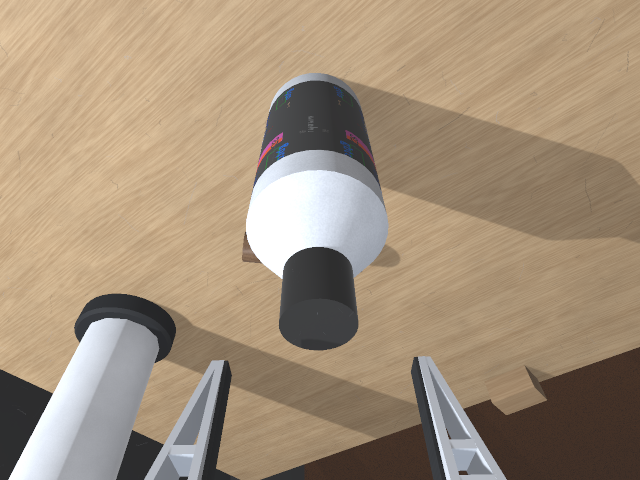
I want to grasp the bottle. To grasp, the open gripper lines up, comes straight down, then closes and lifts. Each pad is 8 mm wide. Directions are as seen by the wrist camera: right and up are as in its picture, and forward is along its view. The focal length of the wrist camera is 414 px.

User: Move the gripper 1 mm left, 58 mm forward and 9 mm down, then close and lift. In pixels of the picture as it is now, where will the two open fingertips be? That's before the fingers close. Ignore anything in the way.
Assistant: [254, 348] and [381, 345]

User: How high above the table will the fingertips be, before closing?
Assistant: 153 mm

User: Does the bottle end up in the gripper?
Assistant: No.

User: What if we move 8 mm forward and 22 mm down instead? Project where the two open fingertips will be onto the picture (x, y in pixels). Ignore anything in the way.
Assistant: [235, 426] and [407, 422]

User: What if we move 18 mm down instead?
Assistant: [230, 424] and [412, 420]

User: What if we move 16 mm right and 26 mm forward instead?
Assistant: [285, 347] and [437, 344]

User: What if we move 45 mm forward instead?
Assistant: [252, 335] and [389, 333]

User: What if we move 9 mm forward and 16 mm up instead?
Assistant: [235, 312] and [406, 308]

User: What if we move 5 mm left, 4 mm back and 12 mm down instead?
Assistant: [211, 410] and [399, 406]
